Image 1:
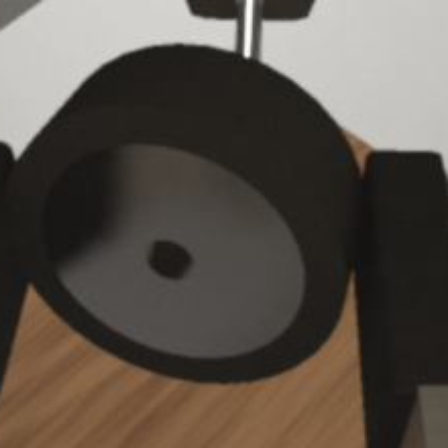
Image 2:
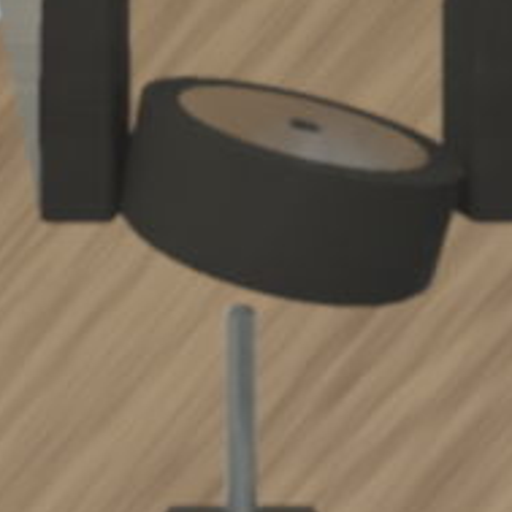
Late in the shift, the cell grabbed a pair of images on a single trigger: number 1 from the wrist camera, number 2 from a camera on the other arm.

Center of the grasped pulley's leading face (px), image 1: x=208, y=182
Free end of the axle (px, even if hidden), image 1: x=243, y=136
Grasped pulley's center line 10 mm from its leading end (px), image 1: x=180, y=238
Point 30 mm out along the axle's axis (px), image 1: x=232, y=365
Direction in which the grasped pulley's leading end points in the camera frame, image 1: [0.24, -0.52, 0.82]
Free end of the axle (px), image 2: x=241, y=304
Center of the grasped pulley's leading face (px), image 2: x=274, y=238
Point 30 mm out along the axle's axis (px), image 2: x=241, y=35
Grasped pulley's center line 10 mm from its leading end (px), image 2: x=296, y=154
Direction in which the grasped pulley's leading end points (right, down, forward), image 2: [-0.23, 0.94, 0.24]
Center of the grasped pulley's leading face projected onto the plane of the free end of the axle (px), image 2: x=274, y=304
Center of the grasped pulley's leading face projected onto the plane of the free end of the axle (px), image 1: x=212, y=135
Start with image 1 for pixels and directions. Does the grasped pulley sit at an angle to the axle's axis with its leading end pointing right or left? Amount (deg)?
13.8 deg right
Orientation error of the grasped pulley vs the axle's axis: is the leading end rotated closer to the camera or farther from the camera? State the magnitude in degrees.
11.3 deg farther
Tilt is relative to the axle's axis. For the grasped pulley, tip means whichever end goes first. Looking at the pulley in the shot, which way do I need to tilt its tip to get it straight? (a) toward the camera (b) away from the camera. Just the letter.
a
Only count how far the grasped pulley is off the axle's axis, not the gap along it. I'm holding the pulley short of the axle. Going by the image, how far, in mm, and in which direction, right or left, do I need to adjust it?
3.8 mm, right
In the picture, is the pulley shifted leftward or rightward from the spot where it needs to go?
It's shifted leftward.
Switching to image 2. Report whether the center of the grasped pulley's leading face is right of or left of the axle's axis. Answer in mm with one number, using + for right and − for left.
3.8
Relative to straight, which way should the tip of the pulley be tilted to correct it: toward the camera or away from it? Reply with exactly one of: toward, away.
toward
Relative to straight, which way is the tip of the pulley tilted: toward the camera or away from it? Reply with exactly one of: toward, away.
away
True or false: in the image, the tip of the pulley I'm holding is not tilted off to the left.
False
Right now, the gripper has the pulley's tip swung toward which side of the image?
Left
